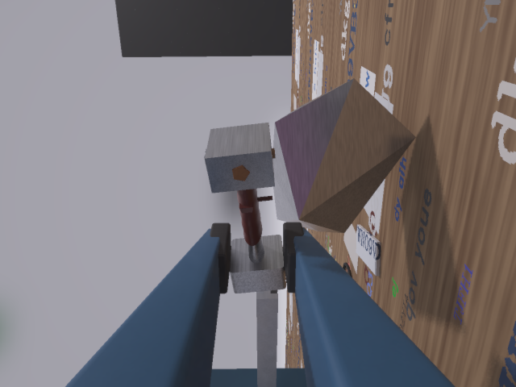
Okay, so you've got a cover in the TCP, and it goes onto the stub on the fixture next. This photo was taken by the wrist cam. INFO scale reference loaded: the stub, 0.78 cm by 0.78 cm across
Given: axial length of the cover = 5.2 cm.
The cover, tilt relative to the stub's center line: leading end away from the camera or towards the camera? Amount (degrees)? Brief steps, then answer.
Leading end at [259, 273]
50 mm back along its center line: [239, 146]
If it were straight, that would be at [259, 144]
The difference has a component of 0.2 px towards the camera
At about 1.48 px/mm, that's 0.2 / 1.48 = 0.1 mm
Its rear end leans asin(0.1 / 50) = 0° that way
=> 0°
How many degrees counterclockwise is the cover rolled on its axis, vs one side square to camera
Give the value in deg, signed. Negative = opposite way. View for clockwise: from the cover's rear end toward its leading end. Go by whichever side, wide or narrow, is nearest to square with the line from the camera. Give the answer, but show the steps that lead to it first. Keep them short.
Across its leading end, its midline runs from [234, 276] to [285, 271]
Square to the camera, that would run from [234, 277] to [284, 269]
So it's rolled about 5° clockwise
=> -5
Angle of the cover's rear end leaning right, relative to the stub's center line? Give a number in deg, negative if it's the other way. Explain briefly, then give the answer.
Leading end at [259, 273]
50 mm back along its center line: [239, 146]
If it were straight, that would be at [259, 144]
The difference has a component of 19.2 px left
At about 3.42 px/mm, that's 19.2 / 3.42 = 5.6 mm
Its rear end leans asin(5.6 / 50) = 6° that way, so its leading end points right
=> -6
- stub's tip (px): [267, 291]
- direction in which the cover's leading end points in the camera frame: [0.12, 0.84, 0.52]
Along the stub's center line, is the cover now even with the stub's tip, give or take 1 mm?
no
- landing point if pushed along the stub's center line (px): [259, 291]
